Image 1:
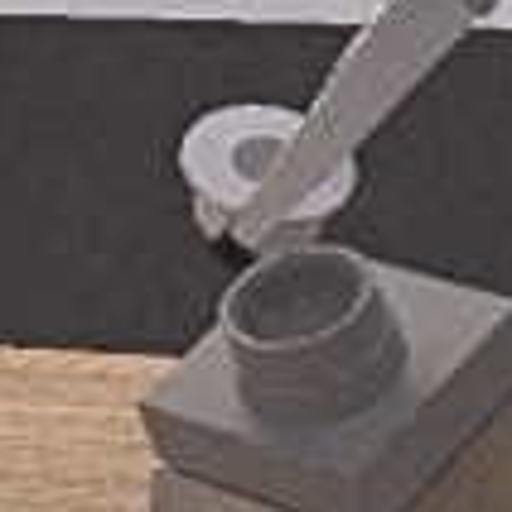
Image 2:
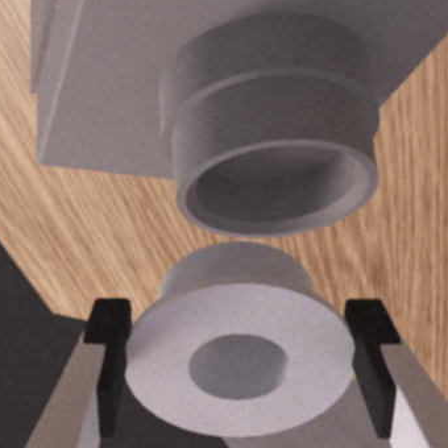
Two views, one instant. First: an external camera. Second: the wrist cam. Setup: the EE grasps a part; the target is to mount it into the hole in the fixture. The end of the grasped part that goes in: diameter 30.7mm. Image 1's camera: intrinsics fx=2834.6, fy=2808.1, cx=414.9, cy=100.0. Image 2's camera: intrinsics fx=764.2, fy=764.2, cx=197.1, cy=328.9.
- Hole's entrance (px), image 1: (296, 296)
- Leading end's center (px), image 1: (257, 214)
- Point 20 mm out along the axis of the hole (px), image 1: (273, 232)
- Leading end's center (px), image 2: (236, 302)
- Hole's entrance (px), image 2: (276, 195)
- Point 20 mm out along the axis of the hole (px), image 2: (286, 292)
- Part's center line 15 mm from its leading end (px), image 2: (238, 360)
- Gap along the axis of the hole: 18.4 mm
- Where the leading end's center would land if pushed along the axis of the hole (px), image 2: (229, 217)
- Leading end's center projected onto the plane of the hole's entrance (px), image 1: (278, 272)
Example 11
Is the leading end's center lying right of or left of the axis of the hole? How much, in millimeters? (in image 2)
Left, 9.6 mm
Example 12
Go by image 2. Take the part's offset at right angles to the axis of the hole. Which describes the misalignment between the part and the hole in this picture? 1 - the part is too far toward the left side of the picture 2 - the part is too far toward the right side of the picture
1
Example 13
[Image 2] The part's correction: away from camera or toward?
Toward the camera.
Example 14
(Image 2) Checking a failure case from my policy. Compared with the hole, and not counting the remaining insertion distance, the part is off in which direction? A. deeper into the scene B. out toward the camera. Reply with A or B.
A
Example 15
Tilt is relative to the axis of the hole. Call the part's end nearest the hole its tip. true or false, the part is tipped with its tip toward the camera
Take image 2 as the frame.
false
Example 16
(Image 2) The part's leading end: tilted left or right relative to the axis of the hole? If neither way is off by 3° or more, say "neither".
neither
